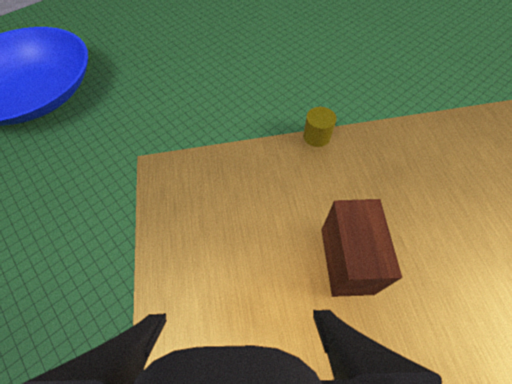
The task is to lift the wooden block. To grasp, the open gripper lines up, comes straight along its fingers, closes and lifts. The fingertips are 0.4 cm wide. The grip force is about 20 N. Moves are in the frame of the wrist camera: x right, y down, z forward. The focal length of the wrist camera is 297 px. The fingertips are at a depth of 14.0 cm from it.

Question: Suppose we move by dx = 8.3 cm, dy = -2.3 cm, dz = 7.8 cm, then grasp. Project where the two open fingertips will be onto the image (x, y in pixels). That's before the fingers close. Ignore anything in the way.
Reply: [311, 241] and [405, 238]

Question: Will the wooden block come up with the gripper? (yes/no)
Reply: yes
